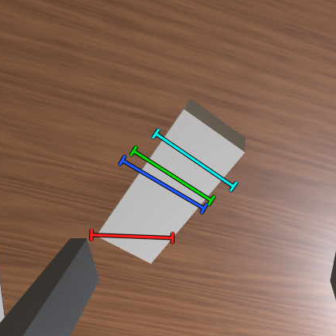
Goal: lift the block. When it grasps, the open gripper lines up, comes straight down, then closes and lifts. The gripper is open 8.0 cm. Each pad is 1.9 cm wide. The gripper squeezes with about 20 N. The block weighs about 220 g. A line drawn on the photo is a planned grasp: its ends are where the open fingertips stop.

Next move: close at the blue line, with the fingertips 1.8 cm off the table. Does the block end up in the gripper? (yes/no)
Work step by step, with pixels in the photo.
Open fingertips: (122, 160) and (204, 208)
Way in: clear.
The fingers overlap it by 1.2 cm from their tips.
Width at the pads: 5.5 cm
Once gripped, the pads press on it head-on.
Weight: about 220 g
Center of mass: (168, 188), 0.2 cm horizontally from the middle of where it's gripped
The pads can hold that.
Answer: yes
